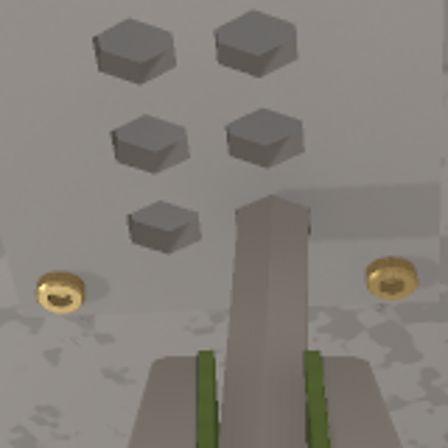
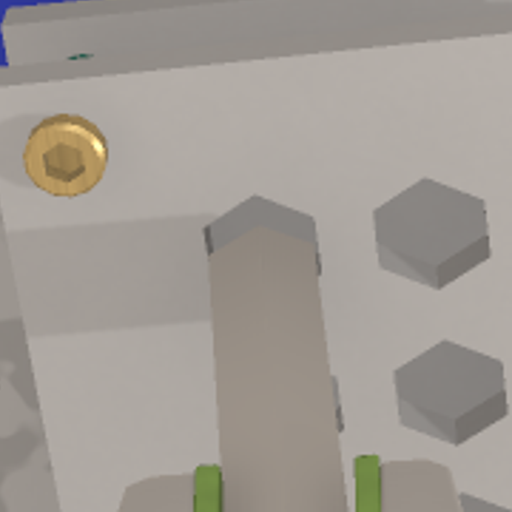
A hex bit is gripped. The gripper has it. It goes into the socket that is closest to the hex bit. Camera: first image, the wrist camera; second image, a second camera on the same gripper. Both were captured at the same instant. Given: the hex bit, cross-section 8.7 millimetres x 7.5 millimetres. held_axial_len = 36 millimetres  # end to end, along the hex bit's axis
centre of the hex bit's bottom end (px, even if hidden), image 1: [273, 221]
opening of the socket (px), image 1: [273, 222]
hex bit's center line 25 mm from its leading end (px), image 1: [264, 409]
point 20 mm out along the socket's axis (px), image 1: [285, 386]
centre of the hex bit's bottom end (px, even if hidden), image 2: [263, 268]
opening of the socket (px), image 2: [262, 250]
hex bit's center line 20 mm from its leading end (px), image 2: [282, 473]
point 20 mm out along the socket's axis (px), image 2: [250, 418]
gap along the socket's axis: 1 mm
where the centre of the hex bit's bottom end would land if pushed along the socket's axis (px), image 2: [263, 263]
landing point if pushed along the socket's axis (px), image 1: [273, 216]
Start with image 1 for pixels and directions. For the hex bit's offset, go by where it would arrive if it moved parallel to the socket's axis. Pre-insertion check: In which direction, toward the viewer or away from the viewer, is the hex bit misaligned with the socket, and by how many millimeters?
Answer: Toward the viewer, 1 mm
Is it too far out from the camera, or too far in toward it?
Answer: Too far in toward the camera, 1 mm.
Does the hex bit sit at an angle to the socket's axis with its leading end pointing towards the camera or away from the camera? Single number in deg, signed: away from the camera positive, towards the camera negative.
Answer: +8.6
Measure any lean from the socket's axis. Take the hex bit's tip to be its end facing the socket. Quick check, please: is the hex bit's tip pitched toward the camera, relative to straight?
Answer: No
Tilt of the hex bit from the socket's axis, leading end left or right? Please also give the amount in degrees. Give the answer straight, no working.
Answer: right, 4.8 degrees
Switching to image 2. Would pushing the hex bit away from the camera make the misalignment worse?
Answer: Yes
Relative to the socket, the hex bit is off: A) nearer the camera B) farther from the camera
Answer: B
